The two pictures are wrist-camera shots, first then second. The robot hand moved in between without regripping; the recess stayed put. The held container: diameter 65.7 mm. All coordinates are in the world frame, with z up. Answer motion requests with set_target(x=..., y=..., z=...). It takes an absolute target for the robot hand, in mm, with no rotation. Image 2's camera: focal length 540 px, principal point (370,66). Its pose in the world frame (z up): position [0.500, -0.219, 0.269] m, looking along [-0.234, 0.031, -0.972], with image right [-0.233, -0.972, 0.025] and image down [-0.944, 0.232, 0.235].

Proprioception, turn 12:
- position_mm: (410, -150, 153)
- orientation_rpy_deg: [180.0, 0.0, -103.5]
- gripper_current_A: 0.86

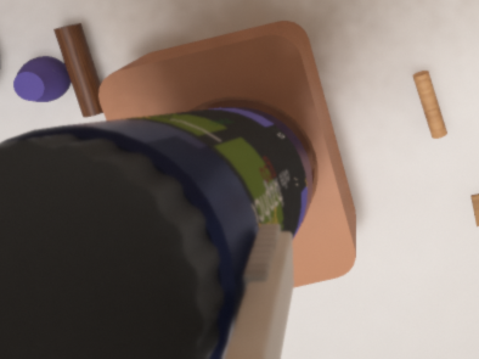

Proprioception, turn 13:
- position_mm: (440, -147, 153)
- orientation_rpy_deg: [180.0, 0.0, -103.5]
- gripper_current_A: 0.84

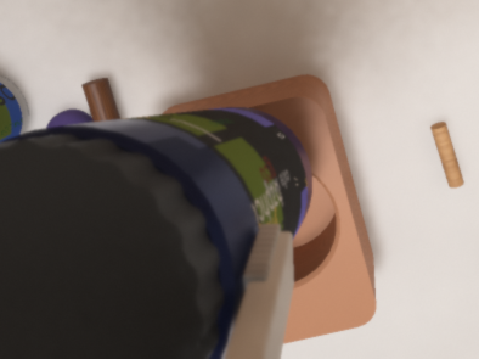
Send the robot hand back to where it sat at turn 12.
set_target(x=410, y=-150, z=153)

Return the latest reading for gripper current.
0.84 A
